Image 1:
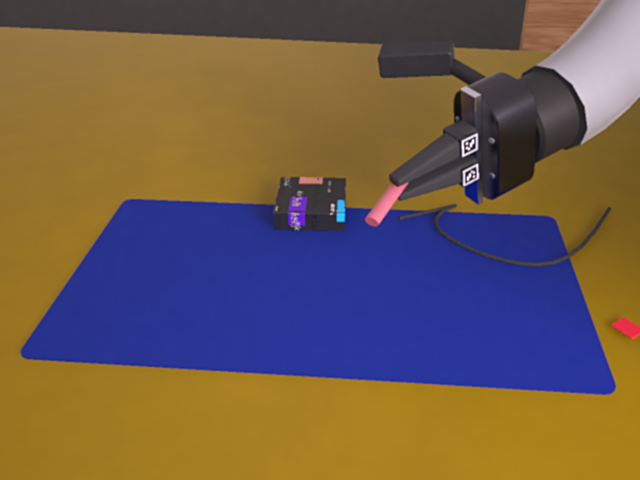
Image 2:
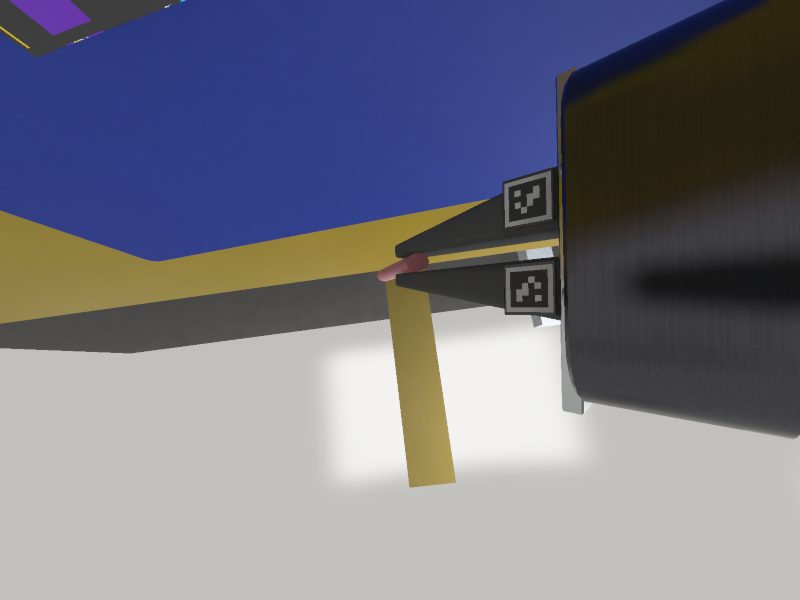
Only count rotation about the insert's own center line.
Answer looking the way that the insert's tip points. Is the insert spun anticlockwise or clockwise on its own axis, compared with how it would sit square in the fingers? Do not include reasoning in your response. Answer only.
Anticlockwise
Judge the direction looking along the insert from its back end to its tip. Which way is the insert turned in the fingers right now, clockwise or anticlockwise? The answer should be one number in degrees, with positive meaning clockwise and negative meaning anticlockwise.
-10
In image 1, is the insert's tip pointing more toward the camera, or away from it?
Toward
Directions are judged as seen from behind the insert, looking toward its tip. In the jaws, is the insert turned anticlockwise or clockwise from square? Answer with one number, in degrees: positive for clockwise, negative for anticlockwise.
-10
